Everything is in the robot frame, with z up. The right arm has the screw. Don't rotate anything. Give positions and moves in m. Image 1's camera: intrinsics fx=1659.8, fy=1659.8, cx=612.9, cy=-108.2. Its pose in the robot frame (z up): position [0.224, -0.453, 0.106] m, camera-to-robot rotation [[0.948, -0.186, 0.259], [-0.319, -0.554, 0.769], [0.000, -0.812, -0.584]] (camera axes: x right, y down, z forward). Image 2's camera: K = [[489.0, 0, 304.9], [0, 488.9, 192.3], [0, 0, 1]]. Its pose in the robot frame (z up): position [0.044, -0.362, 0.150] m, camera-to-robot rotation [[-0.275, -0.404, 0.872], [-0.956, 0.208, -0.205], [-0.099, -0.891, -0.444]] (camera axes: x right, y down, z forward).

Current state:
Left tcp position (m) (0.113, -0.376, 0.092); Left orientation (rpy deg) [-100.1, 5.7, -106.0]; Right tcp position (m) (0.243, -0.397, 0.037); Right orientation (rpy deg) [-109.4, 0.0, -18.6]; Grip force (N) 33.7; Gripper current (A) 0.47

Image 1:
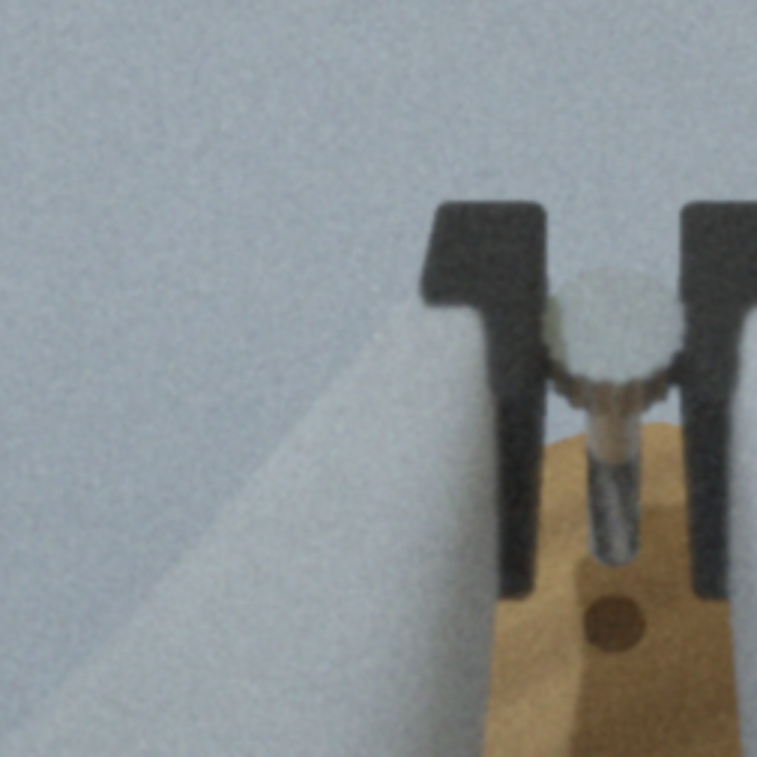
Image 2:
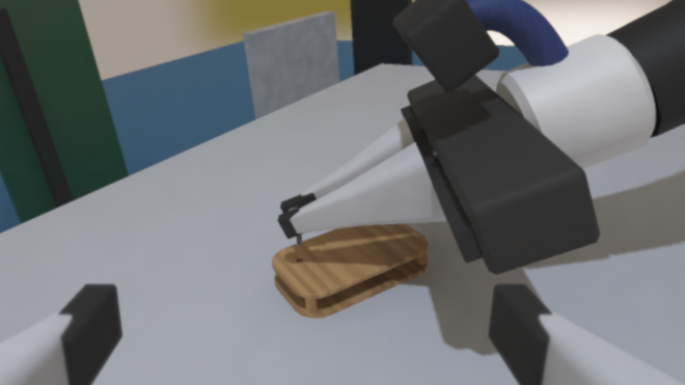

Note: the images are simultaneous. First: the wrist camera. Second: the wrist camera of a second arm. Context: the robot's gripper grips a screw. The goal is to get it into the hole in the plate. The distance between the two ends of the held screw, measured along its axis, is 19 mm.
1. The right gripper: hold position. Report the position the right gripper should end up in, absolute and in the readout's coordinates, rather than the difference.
(0.243, -0.397, 0.037)
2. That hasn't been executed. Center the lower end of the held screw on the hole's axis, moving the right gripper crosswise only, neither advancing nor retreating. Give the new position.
(0.243, -0.396, 0.037)
